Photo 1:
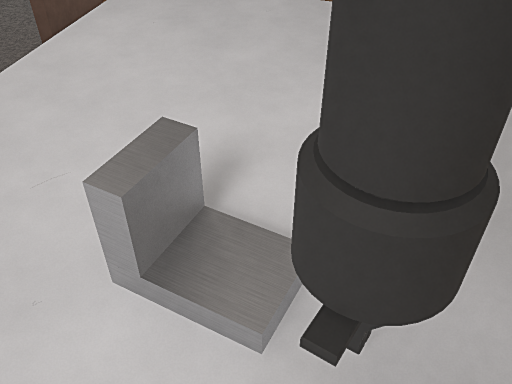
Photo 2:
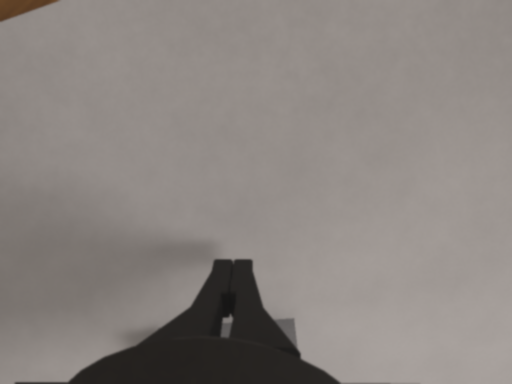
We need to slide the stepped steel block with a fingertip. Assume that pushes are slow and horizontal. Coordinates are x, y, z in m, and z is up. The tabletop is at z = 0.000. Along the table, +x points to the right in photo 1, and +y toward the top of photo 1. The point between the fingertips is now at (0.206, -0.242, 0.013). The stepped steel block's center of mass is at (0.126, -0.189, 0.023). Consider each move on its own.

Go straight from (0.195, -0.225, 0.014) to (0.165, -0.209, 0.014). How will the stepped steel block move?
It slides along with almost no turn.

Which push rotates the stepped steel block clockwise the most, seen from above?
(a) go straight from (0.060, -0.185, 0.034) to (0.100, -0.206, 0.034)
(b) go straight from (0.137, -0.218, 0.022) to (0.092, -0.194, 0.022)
(b)

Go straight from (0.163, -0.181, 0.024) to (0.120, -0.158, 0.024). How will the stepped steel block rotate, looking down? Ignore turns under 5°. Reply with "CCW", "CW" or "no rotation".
CCW

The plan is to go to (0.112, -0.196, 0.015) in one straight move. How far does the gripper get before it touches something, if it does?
About 0.031 m

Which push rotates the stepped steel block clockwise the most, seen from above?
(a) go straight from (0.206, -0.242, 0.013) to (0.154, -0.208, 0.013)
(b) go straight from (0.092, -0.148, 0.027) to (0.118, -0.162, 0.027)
(b)

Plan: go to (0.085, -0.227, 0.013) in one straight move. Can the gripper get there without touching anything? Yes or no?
No
